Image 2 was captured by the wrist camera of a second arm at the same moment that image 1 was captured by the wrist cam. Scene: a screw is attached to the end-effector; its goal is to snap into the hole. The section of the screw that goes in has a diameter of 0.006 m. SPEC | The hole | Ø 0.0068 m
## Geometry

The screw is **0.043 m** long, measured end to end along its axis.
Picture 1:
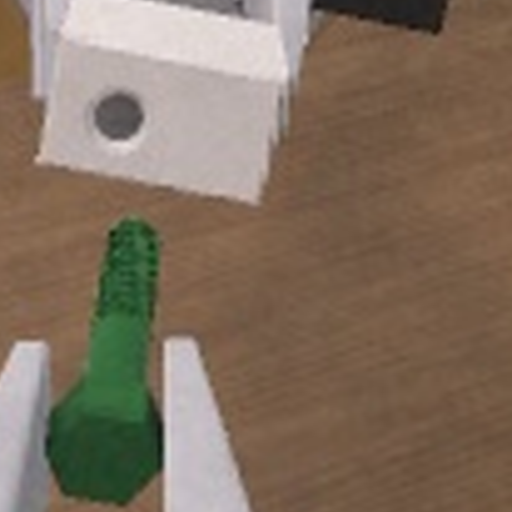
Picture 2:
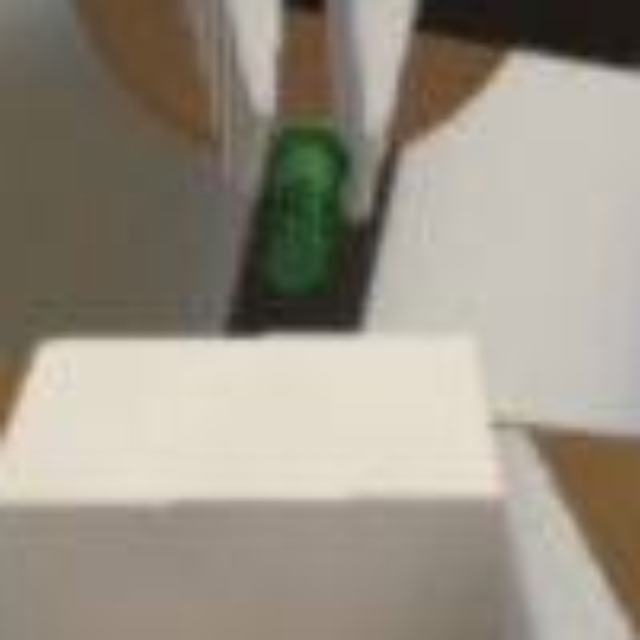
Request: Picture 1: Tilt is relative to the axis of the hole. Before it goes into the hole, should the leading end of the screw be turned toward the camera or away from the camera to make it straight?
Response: away
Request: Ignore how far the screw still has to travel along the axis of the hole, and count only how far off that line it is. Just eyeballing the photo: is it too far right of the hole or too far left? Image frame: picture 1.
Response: It's too far right.
